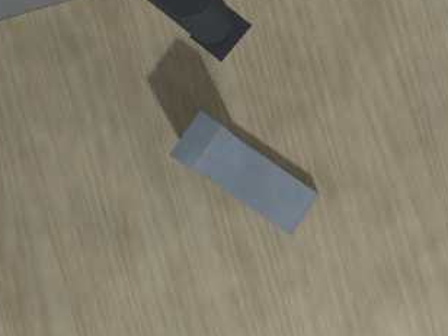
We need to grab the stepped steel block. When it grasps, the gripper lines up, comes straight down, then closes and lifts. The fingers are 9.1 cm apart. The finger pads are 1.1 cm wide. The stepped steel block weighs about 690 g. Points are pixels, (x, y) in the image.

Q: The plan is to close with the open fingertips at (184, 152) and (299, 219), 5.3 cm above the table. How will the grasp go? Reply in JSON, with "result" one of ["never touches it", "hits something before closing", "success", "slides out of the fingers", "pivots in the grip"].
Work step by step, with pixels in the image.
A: Way in: a finger hits the stepped steel block at (173, 155).
Answer: {"result": "hits something before closing"}
